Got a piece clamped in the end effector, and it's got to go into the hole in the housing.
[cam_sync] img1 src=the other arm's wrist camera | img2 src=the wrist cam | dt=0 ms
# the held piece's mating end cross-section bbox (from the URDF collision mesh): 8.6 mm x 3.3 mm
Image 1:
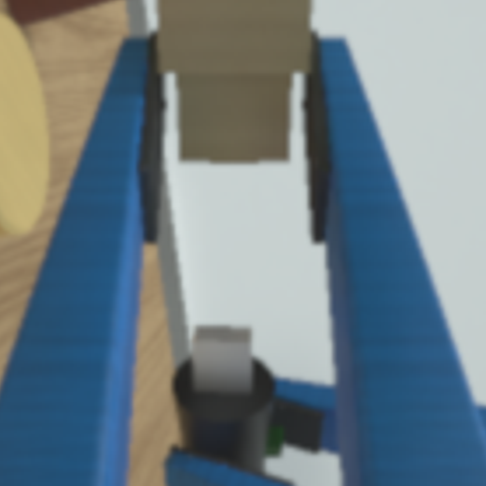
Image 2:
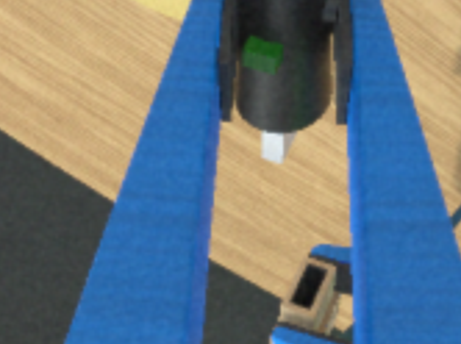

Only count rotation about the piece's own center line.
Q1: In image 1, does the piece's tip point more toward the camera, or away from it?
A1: Toward
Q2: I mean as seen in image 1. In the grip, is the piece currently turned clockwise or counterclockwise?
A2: Counterclockwise
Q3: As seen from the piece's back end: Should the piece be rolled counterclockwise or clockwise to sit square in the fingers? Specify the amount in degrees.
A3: Counterclockwise, 19°
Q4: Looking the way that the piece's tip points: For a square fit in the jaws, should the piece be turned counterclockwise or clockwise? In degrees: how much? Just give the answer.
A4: Counterclockwise, 19°
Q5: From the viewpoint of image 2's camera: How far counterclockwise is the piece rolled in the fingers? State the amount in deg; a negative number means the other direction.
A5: -19
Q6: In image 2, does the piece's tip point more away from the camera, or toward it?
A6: Away
